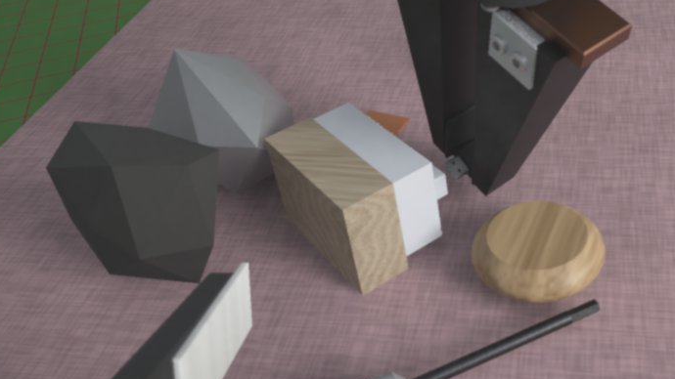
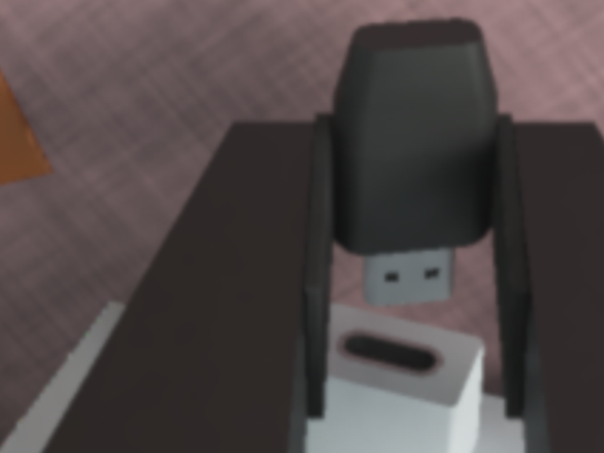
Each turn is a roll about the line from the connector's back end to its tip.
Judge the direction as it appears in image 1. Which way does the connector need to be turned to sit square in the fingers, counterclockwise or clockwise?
Counterclockwise
